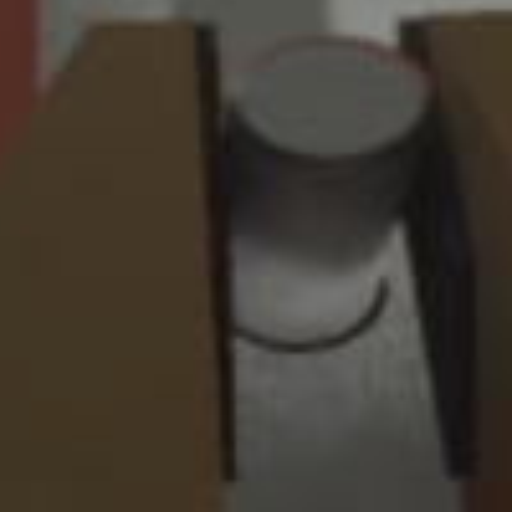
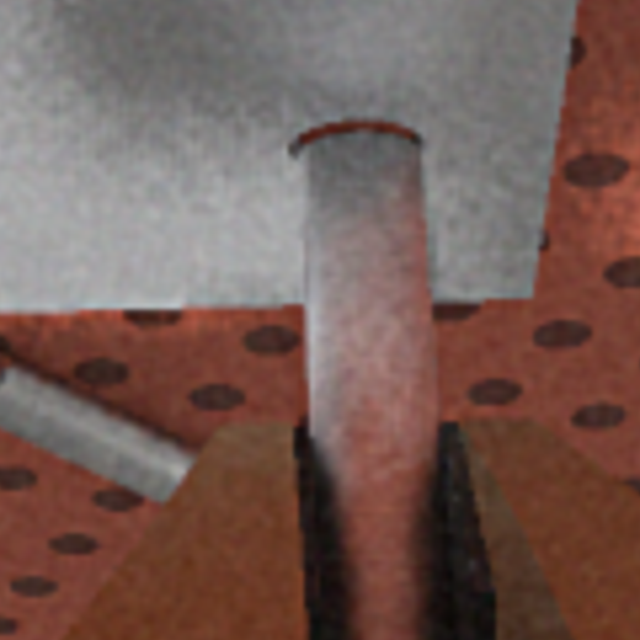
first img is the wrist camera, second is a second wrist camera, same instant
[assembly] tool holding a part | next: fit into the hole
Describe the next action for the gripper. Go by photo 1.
It's lined up and straight, so slide it straight in.

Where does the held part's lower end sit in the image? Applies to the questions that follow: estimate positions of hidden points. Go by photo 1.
[295, 291]

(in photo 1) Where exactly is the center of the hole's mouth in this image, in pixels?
[298, 289]

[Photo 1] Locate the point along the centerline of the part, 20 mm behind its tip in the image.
[310, 211]

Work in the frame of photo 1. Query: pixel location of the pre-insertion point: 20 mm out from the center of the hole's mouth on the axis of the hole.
[314, 208]

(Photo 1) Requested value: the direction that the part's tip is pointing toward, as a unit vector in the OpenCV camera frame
[0.02, 0.39, 0.92]

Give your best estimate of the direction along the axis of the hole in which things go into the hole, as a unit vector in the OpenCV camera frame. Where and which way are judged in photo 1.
[0.02, 0.39, 0.92]

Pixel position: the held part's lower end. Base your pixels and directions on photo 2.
[359, 148]

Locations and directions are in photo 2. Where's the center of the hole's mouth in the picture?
[356, 148]

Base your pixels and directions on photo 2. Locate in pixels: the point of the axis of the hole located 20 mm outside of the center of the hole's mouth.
[372, 432]

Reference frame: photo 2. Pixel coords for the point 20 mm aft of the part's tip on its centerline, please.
[375, 433]

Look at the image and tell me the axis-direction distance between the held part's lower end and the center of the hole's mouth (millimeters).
0.1

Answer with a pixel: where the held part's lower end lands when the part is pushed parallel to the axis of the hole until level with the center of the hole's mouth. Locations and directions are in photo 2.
[359, 146]

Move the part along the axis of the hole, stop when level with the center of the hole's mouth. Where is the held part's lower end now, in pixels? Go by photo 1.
[295, 292]
